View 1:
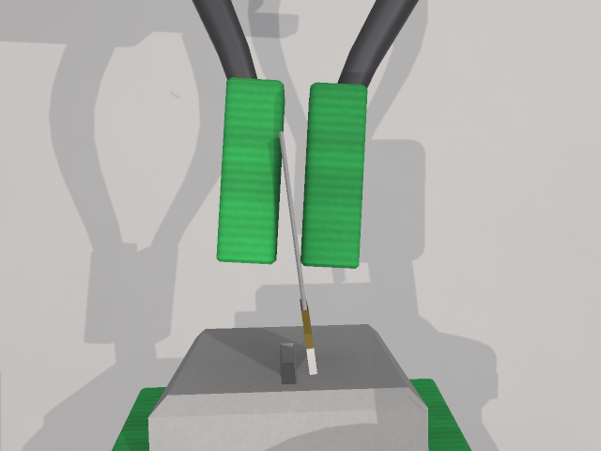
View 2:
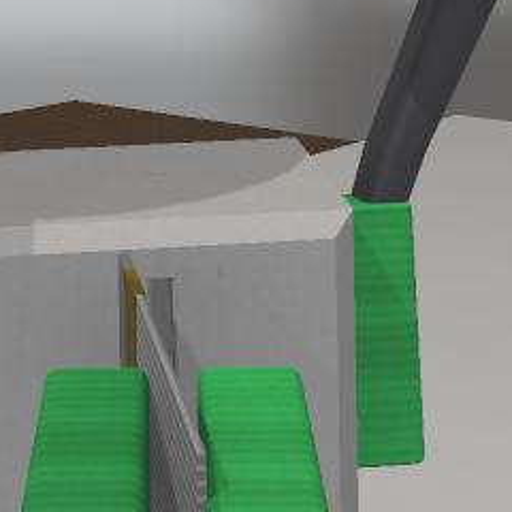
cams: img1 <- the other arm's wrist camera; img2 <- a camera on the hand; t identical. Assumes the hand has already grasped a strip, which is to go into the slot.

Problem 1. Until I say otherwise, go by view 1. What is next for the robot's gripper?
Swing the strip's back end 6° to the right and 6° toward the viewer, pivoting on its tip. Shift the strip 4 mm to the left and 5 mm away from the viewer. Then push it straight in.
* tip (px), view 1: (311, 360)
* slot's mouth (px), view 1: (287, 361)
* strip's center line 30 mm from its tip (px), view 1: (288, 191)
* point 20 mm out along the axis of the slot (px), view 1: (285, 252)
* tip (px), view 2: (125, 358)
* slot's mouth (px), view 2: (165, 393)
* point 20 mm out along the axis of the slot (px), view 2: (181, 480)
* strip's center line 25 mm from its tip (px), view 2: (170, 492)
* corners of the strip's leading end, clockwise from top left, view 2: (117, 253), (129, 252), (132, 458), (122, 459)
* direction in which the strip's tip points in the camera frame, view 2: [-0.18, -0.22, 0.96]
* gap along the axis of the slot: 1 mm
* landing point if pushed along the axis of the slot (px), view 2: (124, 353)
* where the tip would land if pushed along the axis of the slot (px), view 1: (311, 368)

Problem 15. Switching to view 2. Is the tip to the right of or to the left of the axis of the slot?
left

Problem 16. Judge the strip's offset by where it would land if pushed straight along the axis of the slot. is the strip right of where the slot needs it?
no

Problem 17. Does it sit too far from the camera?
No.

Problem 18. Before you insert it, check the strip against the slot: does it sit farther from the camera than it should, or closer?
Closer
